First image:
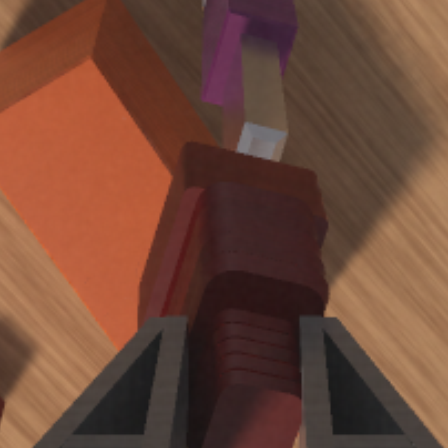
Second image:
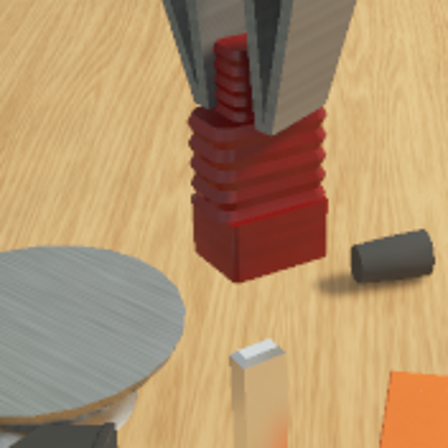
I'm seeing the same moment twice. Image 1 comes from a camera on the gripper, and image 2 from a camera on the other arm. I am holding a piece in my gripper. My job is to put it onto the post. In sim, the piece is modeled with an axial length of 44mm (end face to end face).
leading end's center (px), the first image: (227, 232)
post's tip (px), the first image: (256, 166)
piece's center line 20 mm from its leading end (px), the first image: (235, 317)
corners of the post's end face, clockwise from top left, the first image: (252, 137), (275, 143), (259, 195), (236, 189)
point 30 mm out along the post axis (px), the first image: (262, 259)
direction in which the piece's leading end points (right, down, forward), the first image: [-0.07, -0.33, 0.94]
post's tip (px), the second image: (257, 348)
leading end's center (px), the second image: (260, 253)
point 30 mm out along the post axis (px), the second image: (253, 234)
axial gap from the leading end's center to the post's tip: 28 mm
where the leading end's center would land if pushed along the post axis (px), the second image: (263, 361)
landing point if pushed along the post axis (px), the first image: (225, 148)

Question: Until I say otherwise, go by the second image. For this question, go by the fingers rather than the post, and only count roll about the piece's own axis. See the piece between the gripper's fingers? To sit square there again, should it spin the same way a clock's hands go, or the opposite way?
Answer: It should spin the opposite way to a clock's hands, by 17°.

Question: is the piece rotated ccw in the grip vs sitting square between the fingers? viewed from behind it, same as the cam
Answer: no

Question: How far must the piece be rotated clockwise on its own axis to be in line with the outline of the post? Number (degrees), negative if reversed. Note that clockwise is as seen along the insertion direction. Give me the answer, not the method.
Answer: 0

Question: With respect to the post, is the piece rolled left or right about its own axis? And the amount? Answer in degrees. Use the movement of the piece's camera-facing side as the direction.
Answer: 0°

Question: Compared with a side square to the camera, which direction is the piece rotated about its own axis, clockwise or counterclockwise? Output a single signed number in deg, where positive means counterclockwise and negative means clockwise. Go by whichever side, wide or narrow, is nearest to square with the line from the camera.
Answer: +31

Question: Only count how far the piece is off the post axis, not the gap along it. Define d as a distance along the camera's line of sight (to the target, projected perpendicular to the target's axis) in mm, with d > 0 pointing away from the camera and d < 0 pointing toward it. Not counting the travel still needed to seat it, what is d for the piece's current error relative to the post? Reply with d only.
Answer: -5

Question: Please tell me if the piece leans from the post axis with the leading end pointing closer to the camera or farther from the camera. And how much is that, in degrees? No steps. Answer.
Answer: 4° closer

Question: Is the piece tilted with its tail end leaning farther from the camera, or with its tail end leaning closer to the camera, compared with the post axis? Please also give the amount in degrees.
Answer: 4° farther
